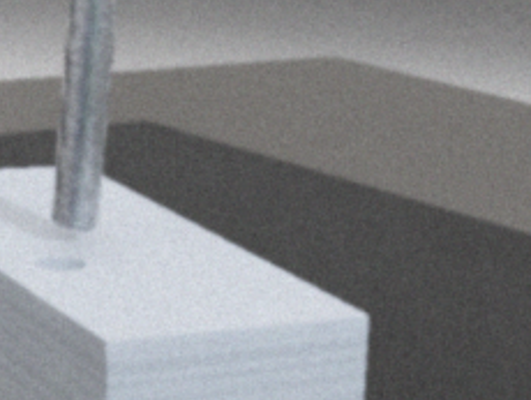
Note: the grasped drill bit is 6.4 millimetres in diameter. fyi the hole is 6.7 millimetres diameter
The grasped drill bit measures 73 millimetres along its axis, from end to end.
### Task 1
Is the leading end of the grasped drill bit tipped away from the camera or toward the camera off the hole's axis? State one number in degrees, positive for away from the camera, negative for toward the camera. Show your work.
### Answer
Leading end at [73, 226]
20 mm back along its center line: [87, 75]
If it were straight, that would be at [70, 74]
The difference has a component of 1.2 px away from the camera
At about 1.3 px/mm, that's 1.2 / 1.3 = 0.9 mm
Its top leans asin(0.9 / 20) = 3° that way, so its leading end points toward the camera
Answer: -3
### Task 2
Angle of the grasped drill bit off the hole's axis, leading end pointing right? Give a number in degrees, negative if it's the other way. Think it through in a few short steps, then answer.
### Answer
Leading end at [73, 226]
20 mm back along its center line: [87, 75]
If it were straight, that would be at [70, 74]
The difference has a component of 16.8 px right
At about 7.55 px/mm, that's 16.8 / 7.55 = 2.2 mm
Its top leans asin(2.2 / 20) = 6° that way, so its leading end points left
Answer: -6
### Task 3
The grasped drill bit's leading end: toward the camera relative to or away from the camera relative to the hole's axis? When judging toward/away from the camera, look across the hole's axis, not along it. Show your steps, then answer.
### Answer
Leading end at [73, 226], hole at [61, 263]
Gap along the axis ≈ 2.3 mm
Pushed straight in, it lands at [74, 243]
Its miss has a component of 21.1 px away from the camera
Scale that way ≈ 1.86 px/mm
Offset = 21.1 / 1.86 = 11.3 mm
Answer: Away
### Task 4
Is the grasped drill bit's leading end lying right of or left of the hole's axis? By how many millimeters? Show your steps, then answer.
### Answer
Leading end at [73, 226], hole at [61, 263]
Gap along the axis ≈ 2.3 mm
Pushed straight in, it lands at [74, 243]
Its miss has a component of 13.3 px right
Scale that way ≈ 7.37 px/mm
Offset = 13.3 / 7.37 = 1.8 mm
Answer: Right, 1.8 mm
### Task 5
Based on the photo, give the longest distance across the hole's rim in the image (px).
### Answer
50 px
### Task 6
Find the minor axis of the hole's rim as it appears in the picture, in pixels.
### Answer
13 px
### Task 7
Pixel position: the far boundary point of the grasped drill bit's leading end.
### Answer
[73, 222]
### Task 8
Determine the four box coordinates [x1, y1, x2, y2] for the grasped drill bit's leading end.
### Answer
[55, 221, 92, 230]
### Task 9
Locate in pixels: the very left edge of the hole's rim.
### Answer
[36, 262]
